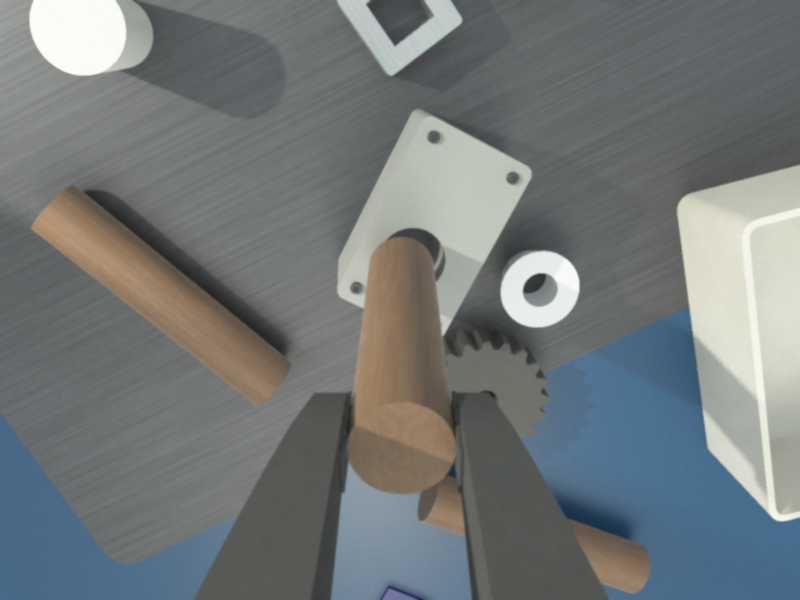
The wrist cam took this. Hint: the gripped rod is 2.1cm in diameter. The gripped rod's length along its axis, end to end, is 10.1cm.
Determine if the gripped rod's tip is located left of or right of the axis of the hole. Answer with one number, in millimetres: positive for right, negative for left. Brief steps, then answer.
Tip at [401, 268], hole at [412, 260]
Gap along the axis ≈ 7.2 mm
Pushed straight in, it lands at [399, 262]
Its miss has a component of 12.2 px left
Scale that way ≈ 3.02 px/mm
Offset = 12.2 / 3.02 = 4.0 mm
Final answer: -4.0
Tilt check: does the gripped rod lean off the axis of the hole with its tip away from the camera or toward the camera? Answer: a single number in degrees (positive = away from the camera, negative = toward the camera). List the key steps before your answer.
If it were straight, the gripped rod would be seen about 16° from end-on
It's seen about 20° from end-on
Its rear end leans 20 - 16 = 4° away from the camera, so its tip points toward the camera
Final answer: -4
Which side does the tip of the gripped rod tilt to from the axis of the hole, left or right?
right
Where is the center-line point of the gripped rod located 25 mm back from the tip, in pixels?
[401, 297]
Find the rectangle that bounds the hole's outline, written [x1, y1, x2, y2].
[378, 227, 445, 292]
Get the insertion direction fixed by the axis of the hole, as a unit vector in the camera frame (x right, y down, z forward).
[-0.07, -0.30, 0.95]
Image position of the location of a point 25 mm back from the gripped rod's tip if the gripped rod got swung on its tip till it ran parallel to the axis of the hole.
[407, 291]
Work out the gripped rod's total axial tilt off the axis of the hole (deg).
6
